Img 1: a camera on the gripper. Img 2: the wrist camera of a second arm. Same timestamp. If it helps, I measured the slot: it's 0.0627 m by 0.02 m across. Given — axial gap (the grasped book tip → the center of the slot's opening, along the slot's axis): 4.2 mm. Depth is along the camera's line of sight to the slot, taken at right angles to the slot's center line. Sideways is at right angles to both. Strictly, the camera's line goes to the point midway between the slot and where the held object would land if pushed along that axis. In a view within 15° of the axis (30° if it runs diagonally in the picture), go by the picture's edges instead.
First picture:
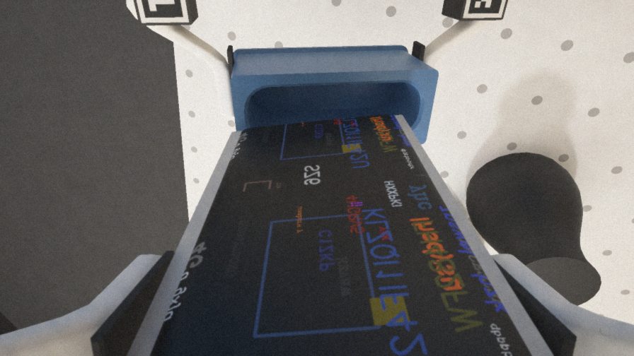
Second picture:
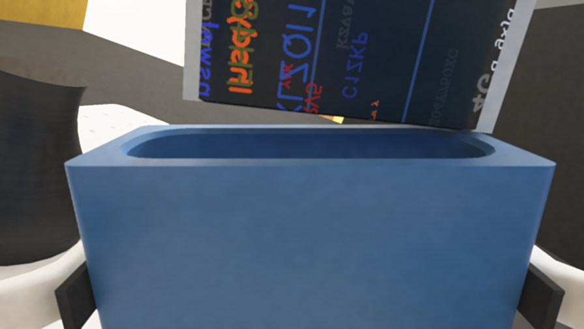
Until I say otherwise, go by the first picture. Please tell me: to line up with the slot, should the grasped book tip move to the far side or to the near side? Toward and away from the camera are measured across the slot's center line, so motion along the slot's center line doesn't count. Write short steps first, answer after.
The first picture: tip at [319, 143], slot at [336, 113]
The second picture: tip at [334, 109], slot at [305, 140]
Let g be the gap along the axis, d the offset away from the first picture's camera, and s the offset to the right in the first picture
s ≈ -9.9 mm
In the first picture it looks 6.5 mm out along the axis: 0.41 g + 0.91 d + 0.09 s = 6.5
In the second picture it looks 6.5 mm out along the axis: 0.97 g + 0.22 d - 0.11 s = 6.5
Solving: g = 4.2 mm, d = 6.2 mm
Answer: Near side
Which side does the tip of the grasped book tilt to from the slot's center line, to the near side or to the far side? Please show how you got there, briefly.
Tip at [319, 143]
50 mm back along its center line: [324, 234]
If it were straight, that would be at [351, 234]
The difference has a component of 9.2 px to the near side
At about 3.18 px/mm, that's 9.2 / 3.18 = 2.9 mm
Its tail end leans asin(2.9 / 50) = 3° that way, so its tip points to the far side
Answer: Far side
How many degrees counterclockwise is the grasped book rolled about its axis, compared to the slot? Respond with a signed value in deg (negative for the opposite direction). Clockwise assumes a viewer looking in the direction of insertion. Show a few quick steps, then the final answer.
Across its tip, its midline runs from [237, 151] to [403, 135]
Matched to the slot, that would run from [235, 143] to [403, 143]
So it's rolled about 6° counterclockwise
Answer: 6
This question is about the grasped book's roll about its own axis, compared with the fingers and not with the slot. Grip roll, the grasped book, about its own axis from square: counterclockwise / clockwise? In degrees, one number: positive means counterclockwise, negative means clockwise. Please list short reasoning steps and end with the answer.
Across its tip, its midline runs from [237, 151] to [403, 135]
Square in the fingers, that would run from [235, 143] to [403, 143]
So it's rolled about 6° counterclockwise
Answer: 6
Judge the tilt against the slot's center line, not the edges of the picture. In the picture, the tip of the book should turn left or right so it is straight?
left
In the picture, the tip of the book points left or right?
right
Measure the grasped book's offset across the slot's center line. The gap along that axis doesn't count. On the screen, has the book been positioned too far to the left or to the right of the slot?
It has been positioned too far to the left.
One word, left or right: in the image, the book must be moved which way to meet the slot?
right
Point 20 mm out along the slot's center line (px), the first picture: [349, 136]
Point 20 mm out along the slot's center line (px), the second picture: [307, 22]
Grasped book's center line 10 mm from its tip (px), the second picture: [343, 59]
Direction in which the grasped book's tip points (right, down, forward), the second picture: [-0.13, 0.94, 0.32]
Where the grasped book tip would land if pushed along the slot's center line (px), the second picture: [334, 129]
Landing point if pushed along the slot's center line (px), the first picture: [317, 138]
